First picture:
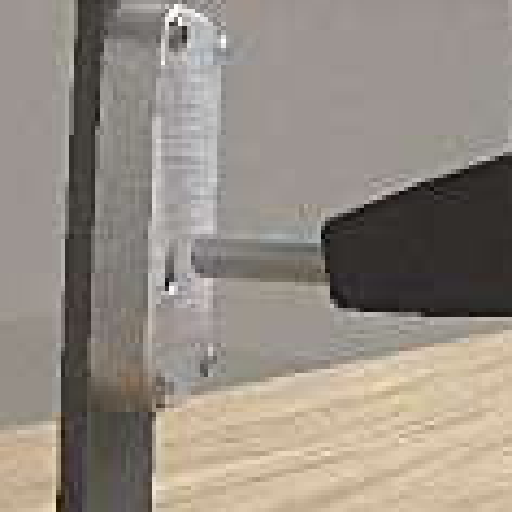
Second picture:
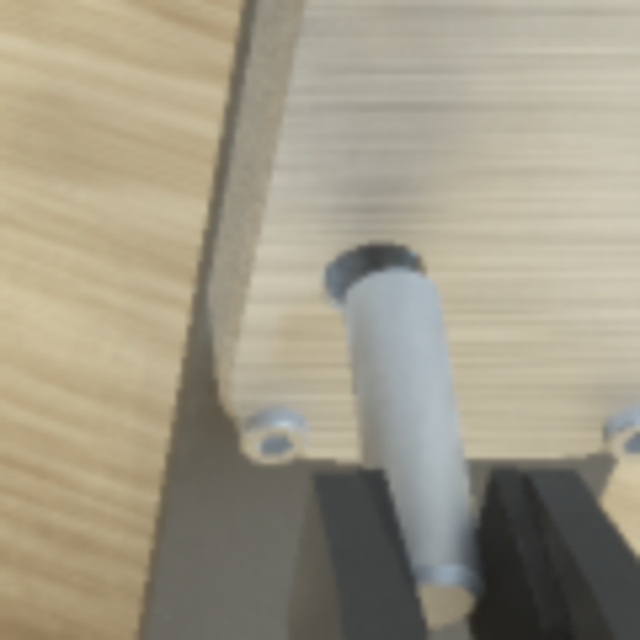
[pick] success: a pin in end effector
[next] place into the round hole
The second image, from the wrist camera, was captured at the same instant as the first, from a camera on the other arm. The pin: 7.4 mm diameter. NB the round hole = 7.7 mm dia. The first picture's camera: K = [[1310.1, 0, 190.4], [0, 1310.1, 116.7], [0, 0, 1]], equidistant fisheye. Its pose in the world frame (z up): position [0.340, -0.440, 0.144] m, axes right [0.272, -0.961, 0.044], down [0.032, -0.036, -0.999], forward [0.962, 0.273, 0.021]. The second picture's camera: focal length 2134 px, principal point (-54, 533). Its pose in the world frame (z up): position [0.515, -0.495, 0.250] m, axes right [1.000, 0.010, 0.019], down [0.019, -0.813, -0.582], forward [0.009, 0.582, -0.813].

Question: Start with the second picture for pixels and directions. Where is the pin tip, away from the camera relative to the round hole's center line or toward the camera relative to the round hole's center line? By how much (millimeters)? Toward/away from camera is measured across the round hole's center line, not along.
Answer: toward, 3 mm
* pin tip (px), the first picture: (196, 254)
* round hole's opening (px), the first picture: (171, 270)
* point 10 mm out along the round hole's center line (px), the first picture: (229, 274)
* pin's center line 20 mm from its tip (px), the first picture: (313, 261)
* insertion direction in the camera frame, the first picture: [-0.97, -0.04, 0.24]
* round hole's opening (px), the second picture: (372, 279)
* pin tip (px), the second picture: (389, 293)
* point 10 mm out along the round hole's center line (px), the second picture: (390, 375)
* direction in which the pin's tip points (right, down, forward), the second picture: [0.02, -0.81, 0.59]
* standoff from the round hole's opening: 4 mm
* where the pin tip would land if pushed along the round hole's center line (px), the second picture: (381, 254)
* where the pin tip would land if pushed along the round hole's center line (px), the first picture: (172, 252)
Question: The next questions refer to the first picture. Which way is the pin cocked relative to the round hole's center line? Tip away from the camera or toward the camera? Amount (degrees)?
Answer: away, 2°
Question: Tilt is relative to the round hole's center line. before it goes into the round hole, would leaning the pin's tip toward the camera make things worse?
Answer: no
